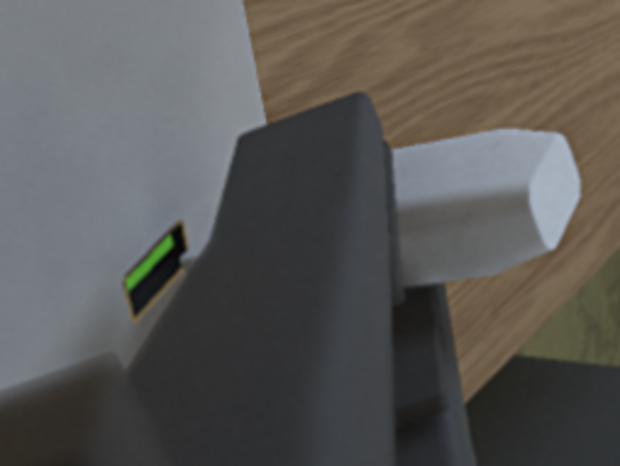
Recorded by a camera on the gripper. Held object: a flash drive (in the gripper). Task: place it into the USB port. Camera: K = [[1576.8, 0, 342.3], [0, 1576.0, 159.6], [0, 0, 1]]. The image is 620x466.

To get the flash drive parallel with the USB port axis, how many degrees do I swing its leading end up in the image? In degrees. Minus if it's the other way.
+12
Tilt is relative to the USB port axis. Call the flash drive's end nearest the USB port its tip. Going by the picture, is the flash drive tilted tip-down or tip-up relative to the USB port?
tip-down
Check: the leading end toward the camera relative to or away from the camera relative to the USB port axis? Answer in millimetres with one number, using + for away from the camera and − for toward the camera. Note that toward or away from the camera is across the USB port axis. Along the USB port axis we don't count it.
+4.2
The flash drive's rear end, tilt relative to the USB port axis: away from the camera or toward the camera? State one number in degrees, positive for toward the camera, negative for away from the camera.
+6
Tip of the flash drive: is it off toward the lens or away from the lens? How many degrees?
Away from the lens, 6°
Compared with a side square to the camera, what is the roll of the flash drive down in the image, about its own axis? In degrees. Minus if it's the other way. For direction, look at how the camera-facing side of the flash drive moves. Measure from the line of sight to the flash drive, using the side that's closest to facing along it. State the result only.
+26
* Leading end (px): (210, 248)
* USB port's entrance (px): (157, 269)
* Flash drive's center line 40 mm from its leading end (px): (547, 191)
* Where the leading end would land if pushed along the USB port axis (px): (180, 245)
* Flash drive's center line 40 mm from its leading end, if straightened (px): (562, 281)
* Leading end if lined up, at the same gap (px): (188, 272)
